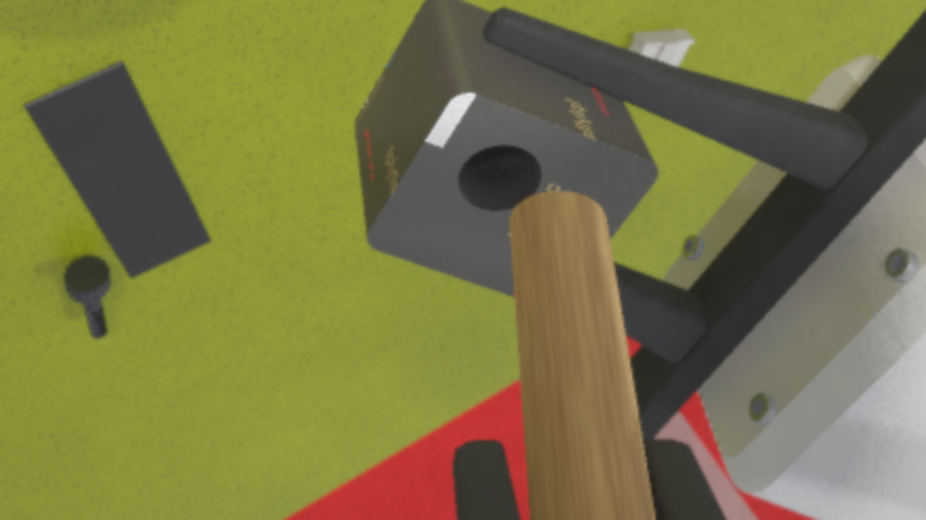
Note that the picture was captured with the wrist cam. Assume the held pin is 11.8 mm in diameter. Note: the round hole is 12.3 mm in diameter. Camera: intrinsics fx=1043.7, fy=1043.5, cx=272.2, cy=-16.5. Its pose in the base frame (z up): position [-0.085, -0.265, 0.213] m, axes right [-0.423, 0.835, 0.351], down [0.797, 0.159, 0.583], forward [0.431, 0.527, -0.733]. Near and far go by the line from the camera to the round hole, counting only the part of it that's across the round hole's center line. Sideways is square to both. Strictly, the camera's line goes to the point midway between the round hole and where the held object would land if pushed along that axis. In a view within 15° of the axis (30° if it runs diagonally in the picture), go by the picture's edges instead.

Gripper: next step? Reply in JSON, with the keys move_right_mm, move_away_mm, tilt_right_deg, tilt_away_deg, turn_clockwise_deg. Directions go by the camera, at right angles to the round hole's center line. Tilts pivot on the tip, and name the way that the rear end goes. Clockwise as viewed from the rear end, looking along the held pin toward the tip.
{"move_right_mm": -5.6, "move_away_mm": 7.8, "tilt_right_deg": 10, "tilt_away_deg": -6, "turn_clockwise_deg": 0}
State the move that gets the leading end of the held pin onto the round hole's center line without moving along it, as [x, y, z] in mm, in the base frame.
[9.4, 1.4, 0.6]
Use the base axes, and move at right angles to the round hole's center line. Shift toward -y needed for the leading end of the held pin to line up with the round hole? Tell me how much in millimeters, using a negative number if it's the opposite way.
-1.4
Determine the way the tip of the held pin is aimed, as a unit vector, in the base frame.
[-0.19, 0.43, -0.88]
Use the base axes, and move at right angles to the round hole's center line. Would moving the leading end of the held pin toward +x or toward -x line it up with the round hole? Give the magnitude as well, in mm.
+x, 9.4 mm
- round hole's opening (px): x=499, y=178
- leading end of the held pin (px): x=557, y=222
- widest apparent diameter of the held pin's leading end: 97 px
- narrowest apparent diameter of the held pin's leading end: 62 px
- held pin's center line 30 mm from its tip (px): x=583, y=449
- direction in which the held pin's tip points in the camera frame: [0.13, -0.60, 0.79]
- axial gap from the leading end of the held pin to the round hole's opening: 20.1 mm
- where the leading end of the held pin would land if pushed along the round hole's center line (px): x=524, y=127
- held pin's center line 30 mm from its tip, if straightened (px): x=628, y=424
